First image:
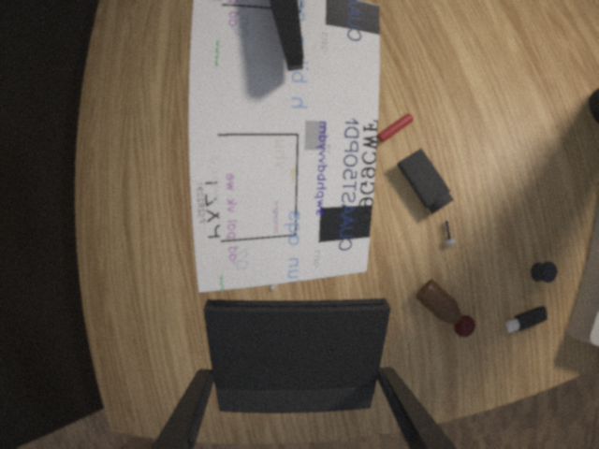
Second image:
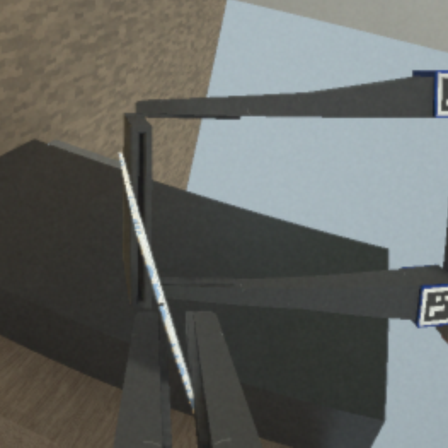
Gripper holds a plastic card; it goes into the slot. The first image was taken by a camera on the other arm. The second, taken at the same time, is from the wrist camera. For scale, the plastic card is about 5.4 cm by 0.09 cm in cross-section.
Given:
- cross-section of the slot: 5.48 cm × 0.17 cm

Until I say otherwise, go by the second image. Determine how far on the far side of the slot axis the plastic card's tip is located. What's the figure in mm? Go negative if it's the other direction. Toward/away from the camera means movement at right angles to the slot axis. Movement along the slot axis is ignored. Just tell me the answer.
3.3

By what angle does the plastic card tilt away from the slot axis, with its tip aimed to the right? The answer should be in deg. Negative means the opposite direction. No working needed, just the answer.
0

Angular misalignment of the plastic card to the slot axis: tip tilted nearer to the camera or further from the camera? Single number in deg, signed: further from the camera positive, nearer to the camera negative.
0

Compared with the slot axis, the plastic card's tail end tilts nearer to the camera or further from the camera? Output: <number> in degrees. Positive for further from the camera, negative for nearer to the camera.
0

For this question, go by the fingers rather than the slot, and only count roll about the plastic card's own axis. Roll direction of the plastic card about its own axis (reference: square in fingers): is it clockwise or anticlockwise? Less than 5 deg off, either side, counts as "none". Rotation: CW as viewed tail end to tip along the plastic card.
Anticlockwise

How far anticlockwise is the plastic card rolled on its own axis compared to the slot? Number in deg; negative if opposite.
16

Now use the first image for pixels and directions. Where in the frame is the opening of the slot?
[298, 304]

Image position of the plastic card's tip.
[288, 282]

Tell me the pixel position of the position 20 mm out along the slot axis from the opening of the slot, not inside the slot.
[299, 246]

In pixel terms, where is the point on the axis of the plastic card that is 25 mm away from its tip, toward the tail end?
[289, 201]

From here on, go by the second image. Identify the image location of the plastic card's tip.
[145, 238]

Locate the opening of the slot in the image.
[141, 221]

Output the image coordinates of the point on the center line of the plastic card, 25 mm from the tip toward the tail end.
[152, 266]

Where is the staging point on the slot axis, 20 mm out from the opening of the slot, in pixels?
[146, 239]

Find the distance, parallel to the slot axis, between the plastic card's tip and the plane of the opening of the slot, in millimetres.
8.5 mm

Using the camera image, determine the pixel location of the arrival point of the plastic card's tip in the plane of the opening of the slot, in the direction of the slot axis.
[142, 231]

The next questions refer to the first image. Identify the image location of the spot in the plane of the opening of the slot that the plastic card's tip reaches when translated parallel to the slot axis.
[287, 305]

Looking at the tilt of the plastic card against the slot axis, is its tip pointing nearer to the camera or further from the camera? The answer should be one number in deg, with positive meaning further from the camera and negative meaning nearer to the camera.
0
